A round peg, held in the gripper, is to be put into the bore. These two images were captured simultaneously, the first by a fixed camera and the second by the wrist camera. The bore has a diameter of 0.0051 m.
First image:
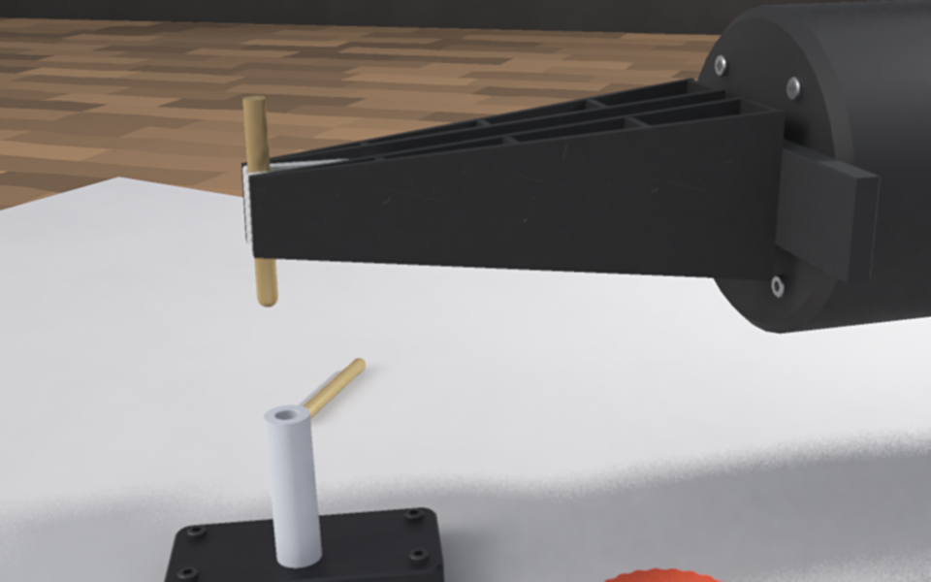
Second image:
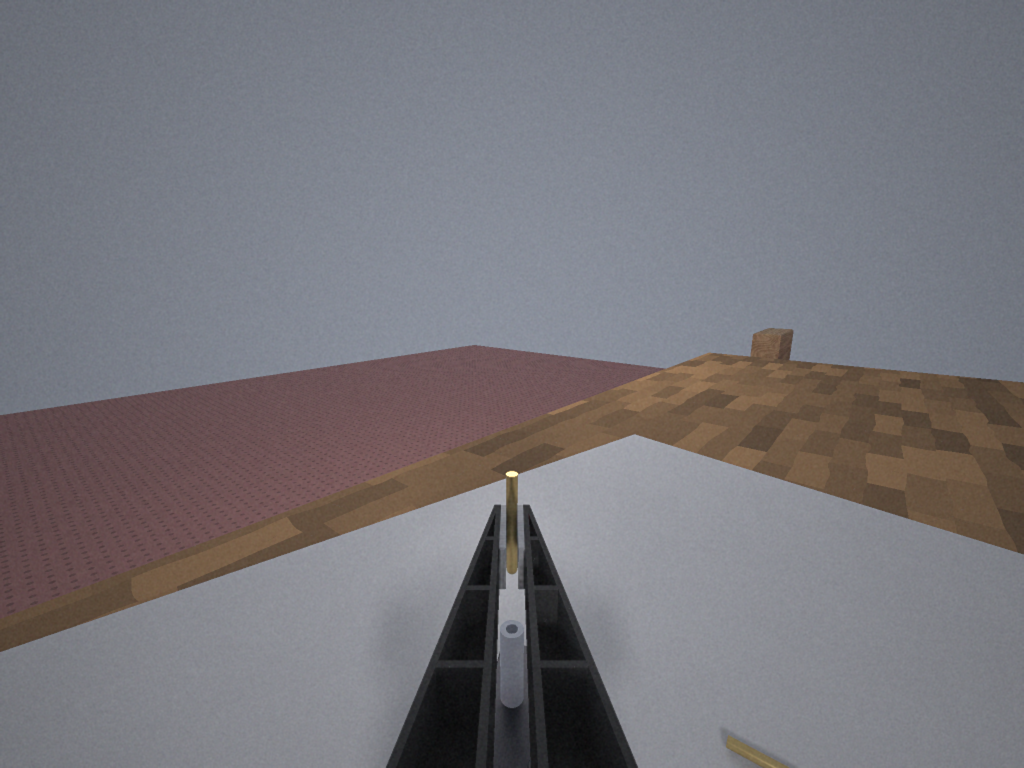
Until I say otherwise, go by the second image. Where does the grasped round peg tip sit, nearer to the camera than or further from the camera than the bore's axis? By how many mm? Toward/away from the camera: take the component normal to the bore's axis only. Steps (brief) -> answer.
The second image: leading end at x=512, y=573, bore at x=511, y=628
The first image: leading end at x=268, y=306, bore at x=286, y=414
Let g be the gap along the axis, d the offset away from the second image's camera, and s the offset to the right in the second image
s ≈ 0.0 mm
In the second image it looks 20.3 mm out along the axis: 0.75 g + 0.66 d = 20.3
In the first image it looks -1.9 mm across the axis (right is positive): -0.99 d - 0.12 s = -1.9
Solving: g = 25.4 mm, d = 1.9 mm
So: further, 1.9 mm
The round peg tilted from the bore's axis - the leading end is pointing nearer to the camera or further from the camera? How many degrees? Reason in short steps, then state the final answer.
If it were straight, the round peg would be seen about 54° from end-on
It's seen about 53° from end-on
Its back end leans 54 - 53 = 1° nearer to the camera, so its leading end points further from the camera
So: further, 1°
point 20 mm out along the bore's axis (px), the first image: x=279, y=329
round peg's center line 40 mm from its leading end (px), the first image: x=255, y=122
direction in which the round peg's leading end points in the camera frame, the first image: [0.01, 0.95, 0.32]
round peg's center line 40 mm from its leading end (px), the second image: x=511, y=485
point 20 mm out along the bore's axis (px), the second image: x=511, y=587
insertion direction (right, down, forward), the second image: [0.00, 0.97, 0.22]
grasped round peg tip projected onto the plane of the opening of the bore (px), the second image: x=512, y=625
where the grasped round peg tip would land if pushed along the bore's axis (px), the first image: x=278, y=415
